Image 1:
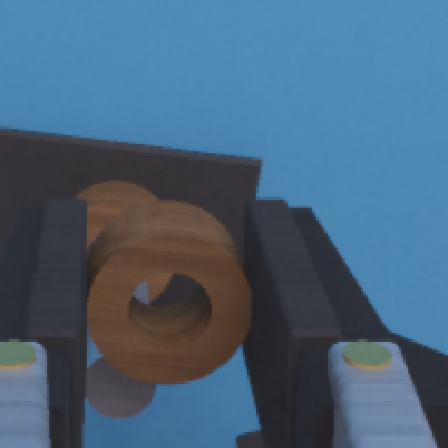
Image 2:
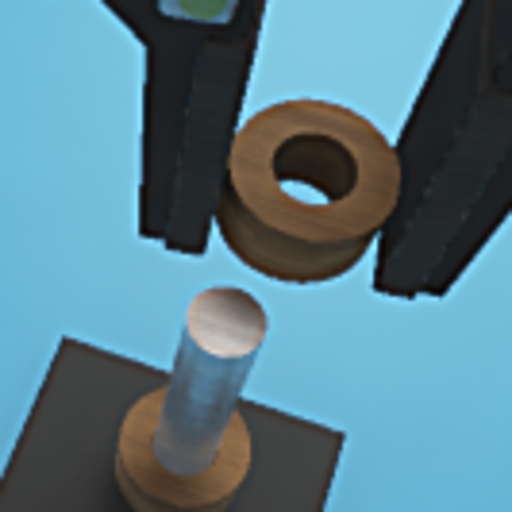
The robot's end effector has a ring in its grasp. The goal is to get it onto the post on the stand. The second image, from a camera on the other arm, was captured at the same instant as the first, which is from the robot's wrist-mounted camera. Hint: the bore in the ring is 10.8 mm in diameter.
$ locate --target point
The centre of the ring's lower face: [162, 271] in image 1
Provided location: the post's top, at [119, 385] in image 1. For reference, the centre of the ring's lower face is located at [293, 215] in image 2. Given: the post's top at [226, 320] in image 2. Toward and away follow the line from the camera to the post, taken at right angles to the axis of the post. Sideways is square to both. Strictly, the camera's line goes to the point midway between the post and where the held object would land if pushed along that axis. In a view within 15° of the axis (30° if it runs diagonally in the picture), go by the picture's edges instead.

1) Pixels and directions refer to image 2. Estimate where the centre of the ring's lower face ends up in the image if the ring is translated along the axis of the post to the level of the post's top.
[292, 217]

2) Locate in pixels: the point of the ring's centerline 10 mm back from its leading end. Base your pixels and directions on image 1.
[169, 308]

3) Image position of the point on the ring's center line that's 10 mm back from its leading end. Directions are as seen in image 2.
[313, 171]

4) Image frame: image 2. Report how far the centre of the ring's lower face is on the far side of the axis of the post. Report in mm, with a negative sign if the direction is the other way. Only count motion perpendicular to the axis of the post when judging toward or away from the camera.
18

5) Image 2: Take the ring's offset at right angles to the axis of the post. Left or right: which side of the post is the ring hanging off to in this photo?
right

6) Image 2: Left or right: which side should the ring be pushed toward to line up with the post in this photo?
left

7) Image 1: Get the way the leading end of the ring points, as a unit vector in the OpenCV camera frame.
[-0.04, -0.22, 0.97]

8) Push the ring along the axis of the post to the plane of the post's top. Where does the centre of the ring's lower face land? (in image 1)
[162, 269]

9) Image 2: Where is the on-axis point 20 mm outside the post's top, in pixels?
[256, 231]

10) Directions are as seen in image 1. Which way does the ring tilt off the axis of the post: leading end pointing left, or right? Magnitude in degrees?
1.7 deg left
